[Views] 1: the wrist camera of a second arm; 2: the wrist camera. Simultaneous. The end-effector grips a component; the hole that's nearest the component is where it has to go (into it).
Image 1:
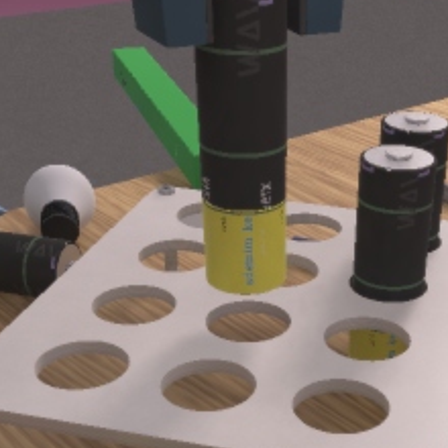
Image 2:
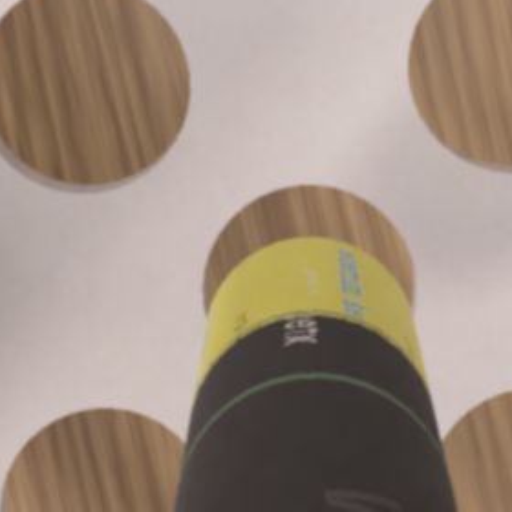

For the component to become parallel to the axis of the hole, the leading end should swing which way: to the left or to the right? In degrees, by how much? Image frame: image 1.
0 degrees
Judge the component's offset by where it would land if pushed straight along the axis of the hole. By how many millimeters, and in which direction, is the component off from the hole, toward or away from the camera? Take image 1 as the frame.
1 mm away from the camera
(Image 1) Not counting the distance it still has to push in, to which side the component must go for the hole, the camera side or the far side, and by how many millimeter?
To the camera side, 1 mm.
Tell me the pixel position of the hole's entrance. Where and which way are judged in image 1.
(248, 320)
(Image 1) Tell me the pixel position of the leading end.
(246, 277)
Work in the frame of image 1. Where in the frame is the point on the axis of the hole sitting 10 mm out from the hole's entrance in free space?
(247, 287)
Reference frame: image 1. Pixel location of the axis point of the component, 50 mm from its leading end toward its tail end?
(241, 81)
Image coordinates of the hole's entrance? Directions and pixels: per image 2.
(309, 291)
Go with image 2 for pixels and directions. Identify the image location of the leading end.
(310, 340)
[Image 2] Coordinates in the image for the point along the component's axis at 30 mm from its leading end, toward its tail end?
(314, 477)
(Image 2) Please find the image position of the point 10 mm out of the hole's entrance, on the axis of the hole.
(310, 323)
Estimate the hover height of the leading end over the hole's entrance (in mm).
13 mm
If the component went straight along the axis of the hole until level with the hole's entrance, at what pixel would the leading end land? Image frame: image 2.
(309, 298)
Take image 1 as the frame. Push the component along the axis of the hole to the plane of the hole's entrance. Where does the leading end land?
(246, 319)
